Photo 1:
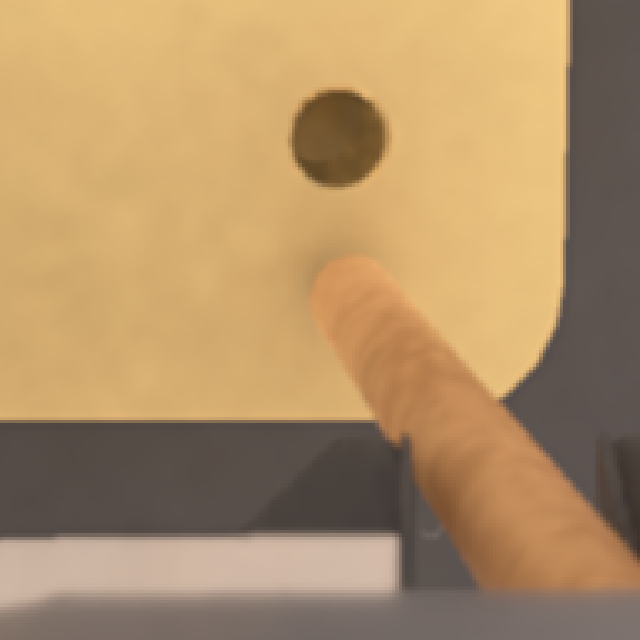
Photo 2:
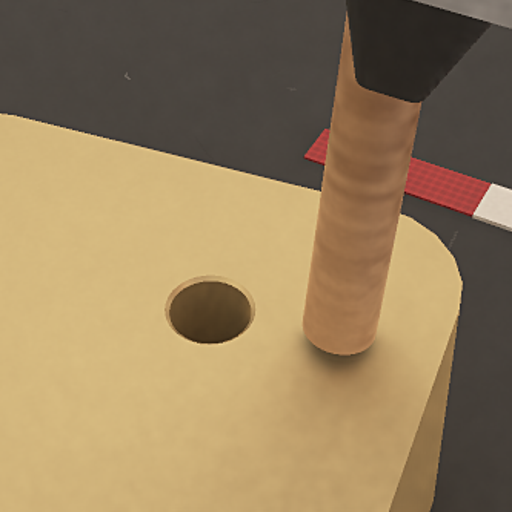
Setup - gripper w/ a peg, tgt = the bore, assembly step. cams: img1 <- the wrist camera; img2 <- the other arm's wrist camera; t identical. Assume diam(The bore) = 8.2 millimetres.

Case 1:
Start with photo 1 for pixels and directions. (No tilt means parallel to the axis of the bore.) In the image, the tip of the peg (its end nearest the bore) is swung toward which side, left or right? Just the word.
left

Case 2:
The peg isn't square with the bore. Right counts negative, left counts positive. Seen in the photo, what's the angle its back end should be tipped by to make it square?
5°
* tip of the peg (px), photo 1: [351, 298]
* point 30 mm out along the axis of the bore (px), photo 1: [383, 185]
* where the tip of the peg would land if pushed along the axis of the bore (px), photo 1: [350, 296]
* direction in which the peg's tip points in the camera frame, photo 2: [0.01, 0.79, 0.62]
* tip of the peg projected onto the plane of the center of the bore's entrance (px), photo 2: [338, 333]
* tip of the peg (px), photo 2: [339, 327]
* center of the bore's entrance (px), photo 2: [209, 309]

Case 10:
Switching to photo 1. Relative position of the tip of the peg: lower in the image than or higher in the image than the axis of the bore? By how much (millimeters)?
lower, 13 mm

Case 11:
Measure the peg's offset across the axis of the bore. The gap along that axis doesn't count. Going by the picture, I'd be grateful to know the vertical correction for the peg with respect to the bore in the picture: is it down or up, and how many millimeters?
Up, 13 mm
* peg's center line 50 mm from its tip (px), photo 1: [534, 545]

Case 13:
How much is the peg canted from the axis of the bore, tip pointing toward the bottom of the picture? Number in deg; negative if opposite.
-4

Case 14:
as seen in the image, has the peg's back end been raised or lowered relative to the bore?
it's been lowered.
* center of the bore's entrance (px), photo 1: [338, 139]
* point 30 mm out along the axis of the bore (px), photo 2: [196, 75]

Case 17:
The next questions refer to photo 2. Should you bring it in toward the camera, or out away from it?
Out away from it

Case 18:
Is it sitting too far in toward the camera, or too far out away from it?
Too far in toward the camera
